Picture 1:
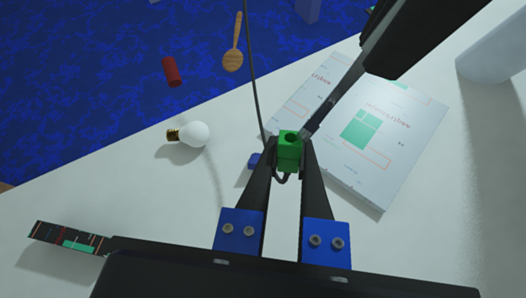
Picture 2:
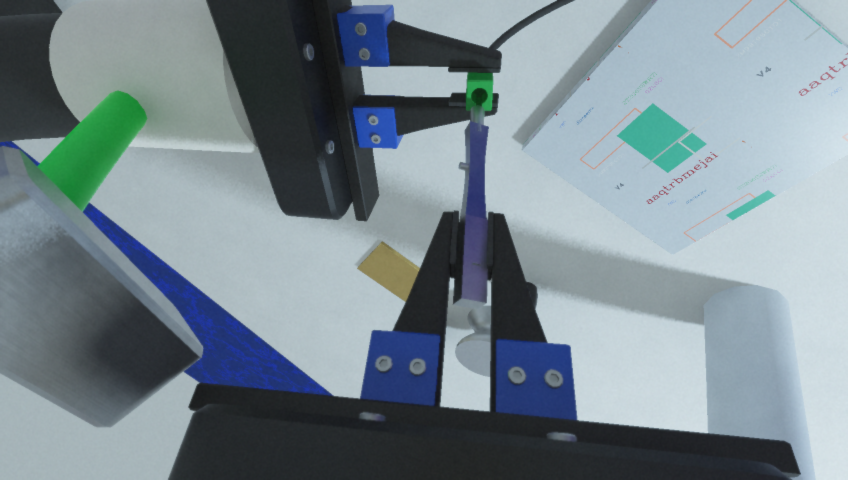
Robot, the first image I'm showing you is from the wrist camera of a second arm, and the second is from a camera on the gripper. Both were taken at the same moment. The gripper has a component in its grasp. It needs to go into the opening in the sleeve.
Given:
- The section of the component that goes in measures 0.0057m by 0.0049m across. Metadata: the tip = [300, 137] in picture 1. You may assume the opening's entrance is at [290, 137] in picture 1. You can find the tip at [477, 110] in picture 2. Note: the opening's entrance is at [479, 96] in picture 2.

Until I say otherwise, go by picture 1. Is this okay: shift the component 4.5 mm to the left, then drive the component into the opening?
Not yet. Swing the component's tail end 22.1° to the left, pivoting on its tip. Twist it 22.1° anticlockwise, as seen from its tail end. Then make that move, and guide it straight in.
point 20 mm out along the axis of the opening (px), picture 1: [293, 103]
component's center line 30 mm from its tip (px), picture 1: [342, 87]
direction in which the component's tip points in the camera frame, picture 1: [-0.34, 0.53, 0.78]
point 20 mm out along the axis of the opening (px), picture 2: [478, 121]
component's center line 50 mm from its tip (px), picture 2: [472, 236]
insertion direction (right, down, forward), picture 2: [0.13, -0.65, 0.75]
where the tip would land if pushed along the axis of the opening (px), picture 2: [477, 108]
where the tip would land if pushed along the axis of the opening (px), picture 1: [300, 139]
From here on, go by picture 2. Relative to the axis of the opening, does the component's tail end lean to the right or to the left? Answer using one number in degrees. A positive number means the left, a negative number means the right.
0.0
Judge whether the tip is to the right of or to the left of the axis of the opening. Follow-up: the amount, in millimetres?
left, 0.4 mm
